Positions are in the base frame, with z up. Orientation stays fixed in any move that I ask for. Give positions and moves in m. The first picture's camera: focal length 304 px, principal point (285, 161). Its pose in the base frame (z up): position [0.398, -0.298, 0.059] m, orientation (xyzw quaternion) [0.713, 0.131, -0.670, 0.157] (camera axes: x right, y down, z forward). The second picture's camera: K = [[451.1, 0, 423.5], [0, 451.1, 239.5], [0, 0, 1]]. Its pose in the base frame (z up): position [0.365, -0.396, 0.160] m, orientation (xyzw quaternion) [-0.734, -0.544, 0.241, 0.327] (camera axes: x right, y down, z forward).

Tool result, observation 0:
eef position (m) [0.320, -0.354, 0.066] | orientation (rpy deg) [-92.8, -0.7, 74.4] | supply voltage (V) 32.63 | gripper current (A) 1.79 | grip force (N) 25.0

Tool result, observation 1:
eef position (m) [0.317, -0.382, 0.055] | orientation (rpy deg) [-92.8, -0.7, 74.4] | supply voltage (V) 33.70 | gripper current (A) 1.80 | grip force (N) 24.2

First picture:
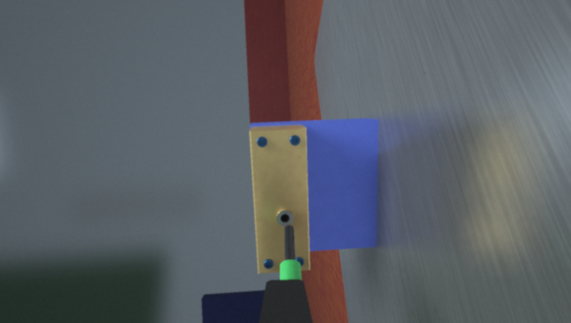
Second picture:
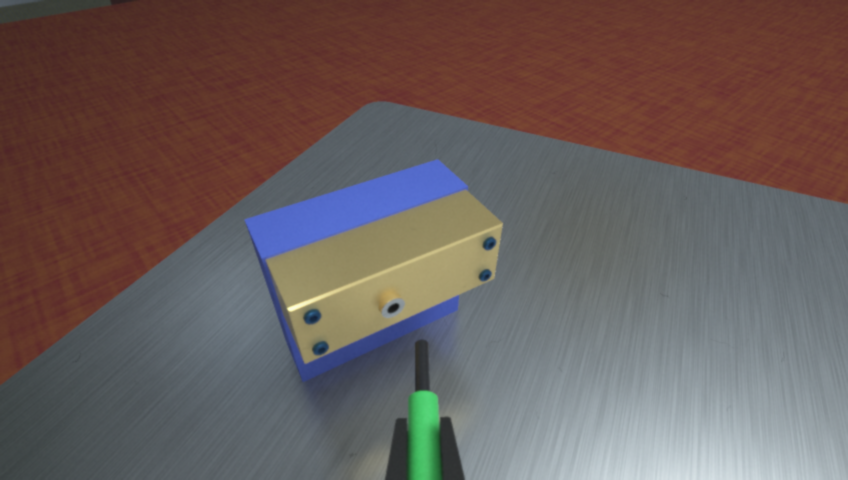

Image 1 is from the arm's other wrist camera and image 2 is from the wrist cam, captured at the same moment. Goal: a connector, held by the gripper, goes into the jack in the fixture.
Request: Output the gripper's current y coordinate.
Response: -0.382 m
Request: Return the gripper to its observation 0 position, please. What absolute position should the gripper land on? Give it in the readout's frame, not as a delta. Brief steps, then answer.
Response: Now at [0.317, -0.382, 0.055]
Move by [0.003, 0.028, 0.011]
x: 0.317 + 0.003 = 0.320
y: -0.382 + 0.028 = -0.354
z: 0.055 + 0.011 = 0.066
Final answer: [0.320, -0.354, 0.066]
